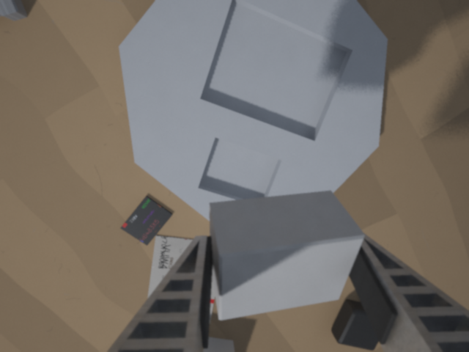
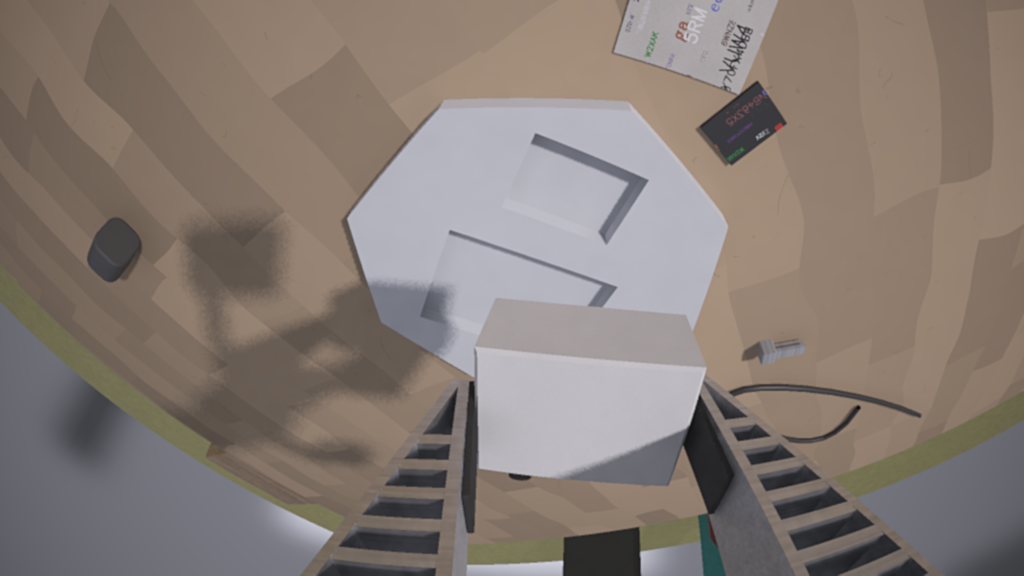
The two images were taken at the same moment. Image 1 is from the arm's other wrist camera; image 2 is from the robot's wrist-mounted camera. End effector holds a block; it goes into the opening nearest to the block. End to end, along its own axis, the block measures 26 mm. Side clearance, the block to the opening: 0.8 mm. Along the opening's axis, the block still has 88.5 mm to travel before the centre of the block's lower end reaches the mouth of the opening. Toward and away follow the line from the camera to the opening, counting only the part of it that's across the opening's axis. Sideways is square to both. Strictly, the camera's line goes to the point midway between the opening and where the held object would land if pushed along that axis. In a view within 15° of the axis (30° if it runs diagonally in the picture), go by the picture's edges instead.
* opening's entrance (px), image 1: (240, 174)
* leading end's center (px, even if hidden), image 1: (267, 228)
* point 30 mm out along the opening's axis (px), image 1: (246, 185)
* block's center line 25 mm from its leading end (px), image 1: (287, 278)
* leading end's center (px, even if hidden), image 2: (584, 365)
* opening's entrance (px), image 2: (574, 193)
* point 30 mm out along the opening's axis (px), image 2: (576, 237)
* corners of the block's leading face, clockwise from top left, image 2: (499, 299), (681, 316), (656, 420), (497, 405)
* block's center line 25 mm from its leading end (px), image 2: (582, 425)
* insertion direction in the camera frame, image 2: [0.08, -0.70, 0.71]
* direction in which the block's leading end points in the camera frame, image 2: [0.15, -0.40, 0.90]
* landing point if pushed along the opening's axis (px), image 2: (576, 190)
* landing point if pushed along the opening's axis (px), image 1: (239, 176)
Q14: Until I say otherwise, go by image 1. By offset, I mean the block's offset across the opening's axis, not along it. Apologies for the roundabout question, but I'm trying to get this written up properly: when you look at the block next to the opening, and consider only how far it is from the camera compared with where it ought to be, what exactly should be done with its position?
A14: Move it closer to the camera
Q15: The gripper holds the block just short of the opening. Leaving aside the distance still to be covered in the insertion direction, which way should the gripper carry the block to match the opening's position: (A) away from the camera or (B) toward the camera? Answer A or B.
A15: B
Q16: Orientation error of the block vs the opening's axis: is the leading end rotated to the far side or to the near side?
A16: near side
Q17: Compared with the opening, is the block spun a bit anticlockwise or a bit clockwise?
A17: anticlockwise
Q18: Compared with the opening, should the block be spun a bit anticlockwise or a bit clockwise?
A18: clockwise
